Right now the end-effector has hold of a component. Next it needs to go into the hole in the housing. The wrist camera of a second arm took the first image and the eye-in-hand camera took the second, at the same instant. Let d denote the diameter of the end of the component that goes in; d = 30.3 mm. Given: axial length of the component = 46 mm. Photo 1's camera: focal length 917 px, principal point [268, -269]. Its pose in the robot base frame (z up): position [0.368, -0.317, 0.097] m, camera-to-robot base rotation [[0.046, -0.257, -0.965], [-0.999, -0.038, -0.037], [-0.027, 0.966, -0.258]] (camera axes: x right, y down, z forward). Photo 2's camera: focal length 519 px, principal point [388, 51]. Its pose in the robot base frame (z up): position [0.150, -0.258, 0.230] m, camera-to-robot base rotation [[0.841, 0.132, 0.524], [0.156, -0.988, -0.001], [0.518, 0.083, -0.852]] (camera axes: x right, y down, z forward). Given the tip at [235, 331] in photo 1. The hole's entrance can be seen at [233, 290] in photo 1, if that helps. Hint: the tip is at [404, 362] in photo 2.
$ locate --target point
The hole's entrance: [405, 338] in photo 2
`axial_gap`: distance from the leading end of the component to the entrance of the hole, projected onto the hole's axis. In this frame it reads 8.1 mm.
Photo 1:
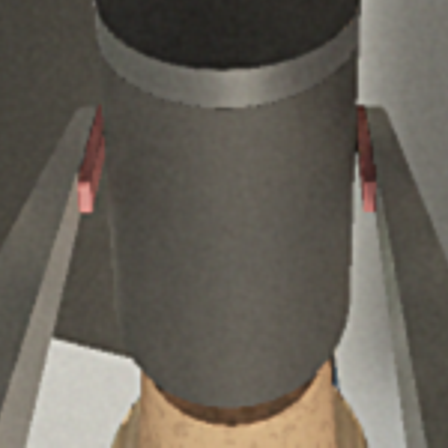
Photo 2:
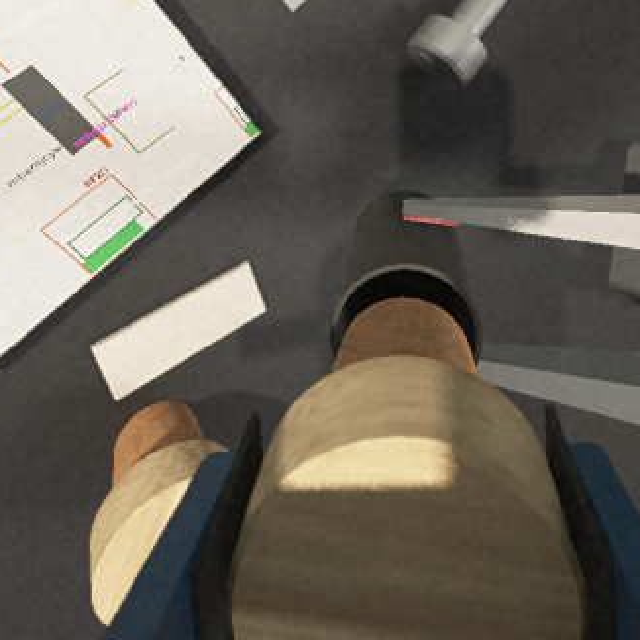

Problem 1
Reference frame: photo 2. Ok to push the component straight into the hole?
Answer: Yes. It's lined up and straight, so guide it straight in.
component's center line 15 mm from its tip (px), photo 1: [236, 405]
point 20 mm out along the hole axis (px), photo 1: [235, 391]
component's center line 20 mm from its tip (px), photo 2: [404, 441]
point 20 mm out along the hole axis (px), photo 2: [406, 404]
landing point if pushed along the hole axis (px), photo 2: [404, 338]
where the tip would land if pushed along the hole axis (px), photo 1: [234, 288]
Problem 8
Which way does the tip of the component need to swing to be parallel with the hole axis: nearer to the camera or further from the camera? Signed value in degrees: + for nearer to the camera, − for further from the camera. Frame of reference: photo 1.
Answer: 0
